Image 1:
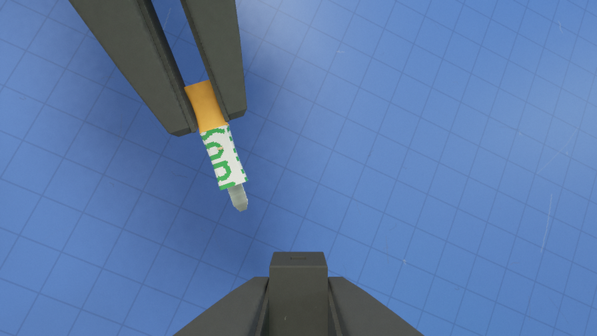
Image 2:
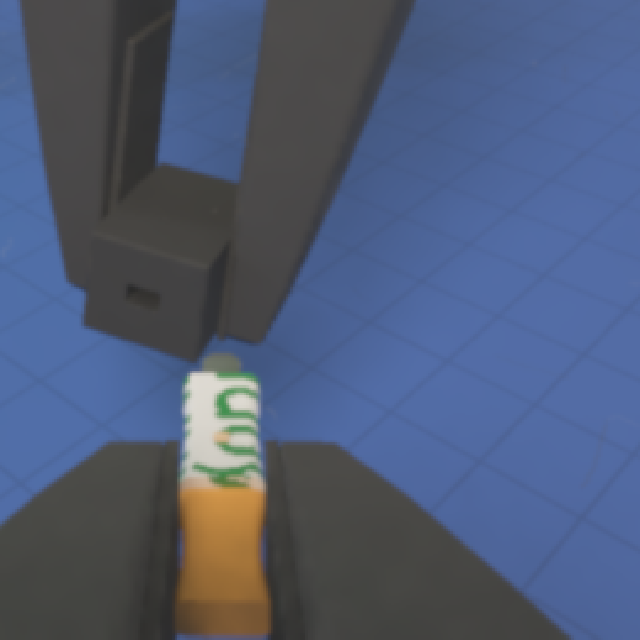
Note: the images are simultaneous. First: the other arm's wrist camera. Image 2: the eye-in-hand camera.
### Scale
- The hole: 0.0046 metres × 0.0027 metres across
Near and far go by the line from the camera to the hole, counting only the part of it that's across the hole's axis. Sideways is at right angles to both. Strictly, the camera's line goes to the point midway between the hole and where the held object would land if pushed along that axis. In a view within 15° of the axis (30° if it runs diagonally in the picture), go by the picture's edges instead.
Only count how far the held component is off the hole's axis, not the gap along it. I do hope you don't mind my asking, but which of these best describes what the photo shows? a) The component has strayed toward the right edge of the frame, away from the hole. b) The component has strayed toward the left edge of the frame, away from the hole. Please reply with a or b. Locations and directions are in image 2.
a

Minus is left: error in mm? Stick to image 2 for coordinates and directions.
11 mm

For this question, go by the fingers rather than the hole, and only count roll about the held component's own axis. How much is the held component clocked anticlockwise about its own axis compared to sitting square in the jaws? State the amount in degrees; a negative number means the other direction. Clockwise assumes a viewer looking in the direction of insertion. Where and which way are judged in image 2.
0

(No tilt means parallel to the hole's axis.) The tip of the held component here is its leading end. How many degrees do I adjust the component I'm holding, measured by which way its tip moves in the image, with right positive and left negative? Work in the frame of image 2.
16°

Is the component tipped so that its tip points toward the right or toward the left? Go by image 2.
Its tip points toward the left.

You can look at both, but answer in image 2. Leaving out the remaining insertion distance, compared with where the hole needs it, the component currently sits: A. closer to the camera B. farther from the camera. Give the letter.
A

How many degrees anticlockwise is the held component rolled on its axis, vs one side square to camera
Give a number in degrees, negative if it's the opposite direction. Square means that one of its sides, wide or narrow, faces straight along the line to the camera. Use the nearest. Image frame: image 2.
0

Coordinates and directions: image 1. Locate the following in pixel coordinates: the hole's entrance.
(298, 258)

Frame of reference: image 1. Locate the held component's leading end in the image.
(243, 210)

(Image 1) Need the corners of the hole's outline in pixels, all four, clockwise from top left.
(290, 256), (306, 256), (306, 259), (290, 259)

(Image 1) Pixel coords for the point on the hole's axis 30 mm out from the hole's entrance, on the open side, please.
(298, 157)

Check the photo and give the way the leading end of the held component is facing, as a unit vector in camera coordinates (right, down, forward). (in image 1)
[0.33, 0.94, 0.05]

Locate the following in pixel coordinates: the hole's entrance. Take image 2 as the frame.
(142, 298)

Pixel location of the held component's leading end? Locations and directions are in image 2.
(221, 357)

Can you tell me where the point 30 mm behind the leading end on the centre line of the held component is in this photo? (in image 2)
(221, 560)

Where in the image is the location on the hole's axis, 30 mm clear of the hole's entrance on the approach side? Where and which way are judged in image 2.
(27, 439)

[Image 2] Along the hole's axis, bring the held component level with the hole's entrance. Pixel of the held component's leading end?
(262, 290)

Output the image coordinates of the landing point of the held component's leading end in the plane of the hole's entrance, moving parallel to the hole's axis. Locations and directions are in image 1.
(243, 265)
